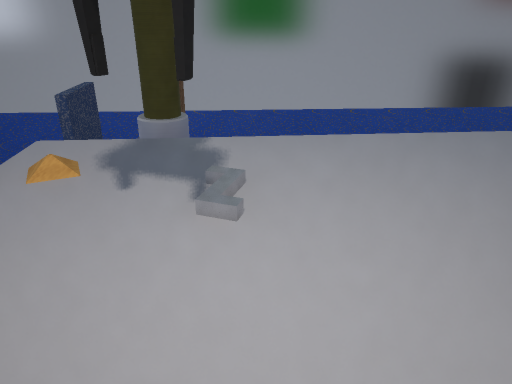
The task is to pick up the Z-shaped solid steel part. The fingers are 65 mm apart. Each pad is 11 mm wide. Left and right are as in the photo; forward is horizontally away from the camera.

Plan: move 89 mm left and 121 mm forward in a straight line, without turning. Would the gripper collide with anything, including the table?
No
